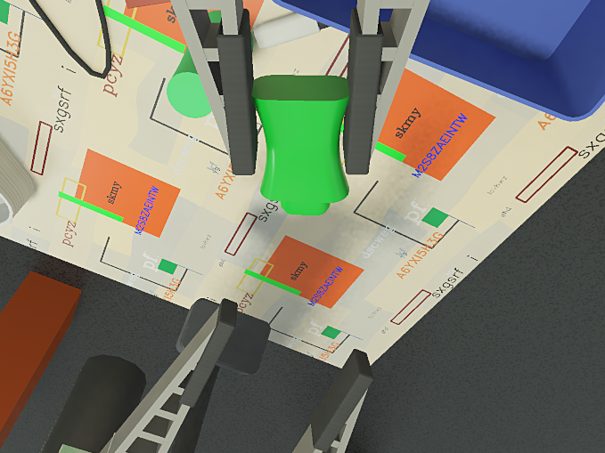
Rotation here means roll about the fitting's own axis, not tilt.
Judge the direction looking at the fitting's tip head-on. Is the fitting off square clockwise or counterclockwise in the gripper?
counterclockwise
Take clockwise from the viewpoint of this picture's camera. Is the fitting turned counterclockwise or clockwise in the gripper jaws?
clockwise
